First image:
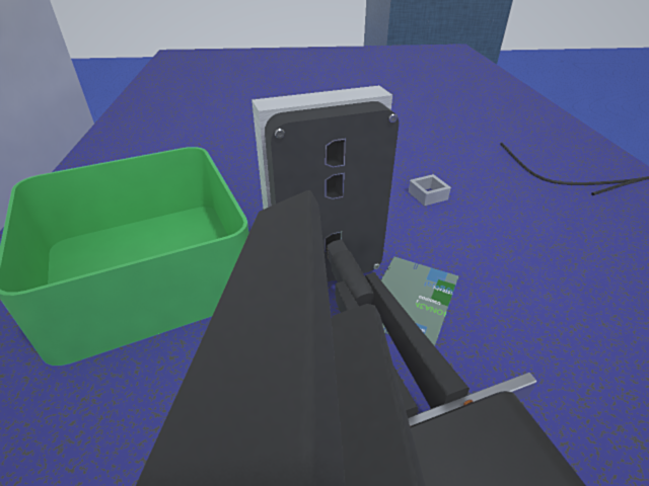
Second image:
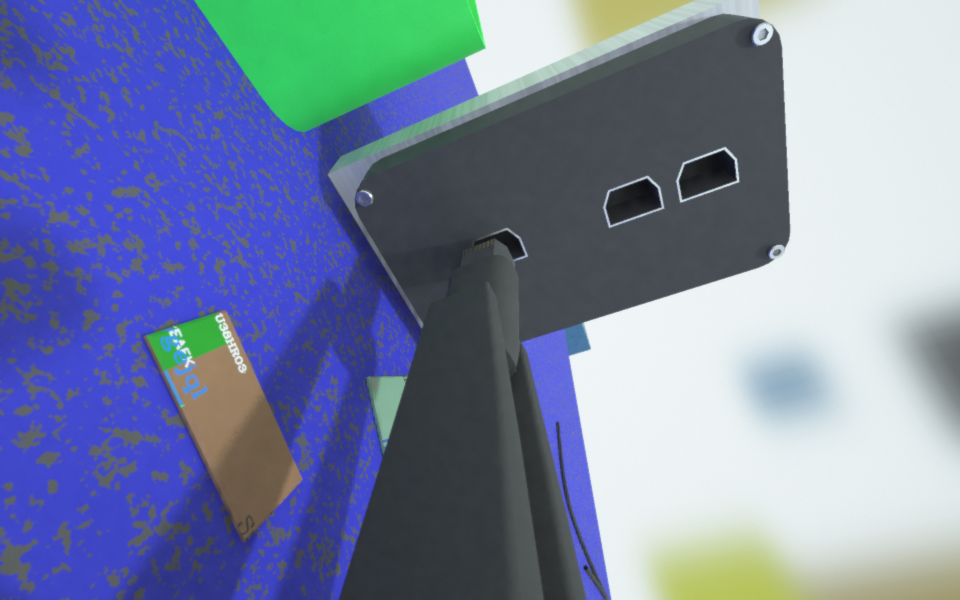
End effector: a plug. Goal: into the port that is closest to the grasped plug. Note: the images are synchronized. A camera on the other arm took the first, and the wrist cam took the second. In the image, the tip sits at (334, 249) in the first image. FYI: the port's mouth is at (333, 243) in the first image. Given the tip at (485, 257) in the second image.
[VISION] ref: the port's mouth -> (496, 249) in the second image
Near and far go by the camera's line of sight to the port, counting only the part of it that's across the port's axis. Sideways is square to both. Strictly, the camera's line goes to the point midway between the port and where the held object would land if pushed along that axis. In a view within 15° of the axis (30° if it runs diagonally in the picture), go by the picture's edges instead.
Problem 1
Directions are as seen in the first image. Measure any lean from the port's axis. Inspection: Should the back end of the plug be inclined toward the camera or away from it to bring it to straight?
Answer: The back end should be inclined 4° toward the camera.
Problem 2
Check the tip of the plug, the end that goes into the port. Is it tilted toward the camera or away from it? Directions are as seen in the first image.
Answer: Toward the camera
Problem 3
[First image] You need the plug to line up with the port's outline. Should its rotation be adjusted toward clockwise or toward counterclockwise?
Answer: It should be adjusted toward clockwise.
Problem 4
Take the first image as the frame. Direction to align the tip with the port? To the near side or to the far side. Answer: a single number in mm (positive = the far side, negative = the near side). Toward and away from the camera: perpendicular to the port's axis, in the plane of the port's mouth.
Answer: -4
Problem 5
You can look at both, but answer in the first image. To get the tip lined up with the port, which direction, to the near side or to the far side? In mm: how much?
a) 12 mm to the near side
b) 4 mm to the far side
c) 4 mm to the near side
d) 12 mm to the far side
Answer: c
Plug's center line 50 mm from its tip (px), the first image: (361, 298)
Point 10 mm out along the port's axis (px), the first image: (337, 251)
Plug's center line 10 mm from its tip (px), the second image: (484, 273)
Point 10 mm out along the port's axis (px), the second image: (497, 264)
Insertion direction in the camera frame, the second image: [0.00, -0.57, 0.82]
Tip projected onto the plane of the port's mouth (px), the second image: (485, 254)
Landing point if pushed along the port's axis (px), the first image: (333, 247)
